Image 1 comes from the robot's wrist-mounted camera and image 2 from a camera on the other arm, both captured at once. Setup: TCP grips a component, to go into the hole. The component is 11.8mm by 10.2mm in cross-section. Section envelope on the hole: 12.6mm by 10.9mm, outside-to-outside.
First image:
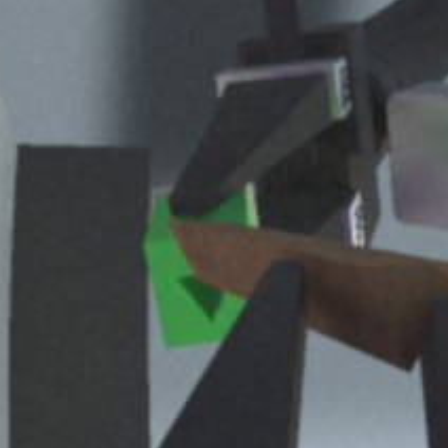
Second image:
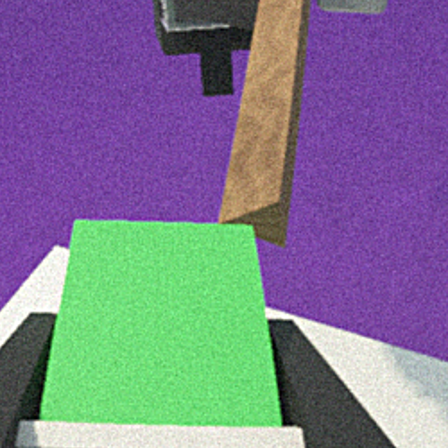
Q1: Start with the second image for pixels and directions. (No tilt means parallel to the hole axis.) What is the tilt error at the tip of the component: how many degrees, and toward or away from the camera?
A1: 17° away from the camera
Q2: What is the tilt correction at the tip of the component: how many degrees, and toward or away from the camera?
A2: 17° toward the camera
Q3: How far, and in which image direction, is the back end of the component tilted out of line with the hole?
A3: 13° to the right
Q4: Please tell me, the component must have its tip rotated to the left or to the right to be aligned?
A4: To the right.
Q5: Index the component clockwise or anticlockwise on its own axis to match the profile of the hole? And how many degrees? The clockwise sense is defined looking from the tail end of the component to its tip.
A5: Anticlockwise, 12°
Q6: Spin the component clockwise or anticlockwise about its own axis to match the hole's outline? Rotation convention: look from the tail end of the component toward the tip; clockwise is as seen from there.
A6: Anticlockwise
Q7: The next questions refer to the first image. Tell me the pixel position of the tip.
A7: [196, 240]
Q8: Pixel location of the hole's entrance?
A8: [205, 290]
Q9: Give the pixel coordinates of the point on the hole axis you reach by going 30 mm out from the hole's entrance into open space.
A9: [202, 355]
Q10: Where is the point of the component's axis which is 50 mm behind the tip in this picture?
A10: [300, 269]
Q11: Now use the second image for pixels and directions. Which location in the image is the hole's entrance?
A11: [161, 284]
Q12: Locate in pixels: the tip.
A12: [260, 225]
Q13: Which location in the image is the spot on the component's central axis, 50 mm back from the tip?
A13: [287, 31]
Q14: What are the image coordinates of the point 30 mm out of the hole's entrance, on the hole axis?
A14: [163, 174]
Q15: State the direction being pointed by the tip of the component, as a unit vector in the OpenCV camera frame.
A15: [-0.20, 0.85, -0.49]
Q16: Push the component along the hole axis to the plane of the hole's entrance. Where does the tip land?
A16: [270, 282]
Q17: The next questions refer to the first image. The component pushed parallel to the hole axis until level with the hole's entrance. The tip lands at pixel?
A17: [198, 218]
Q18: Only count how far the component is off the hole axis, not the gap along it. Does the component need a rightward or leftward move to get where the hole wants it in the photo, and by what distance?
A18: Rightward, 3 mm
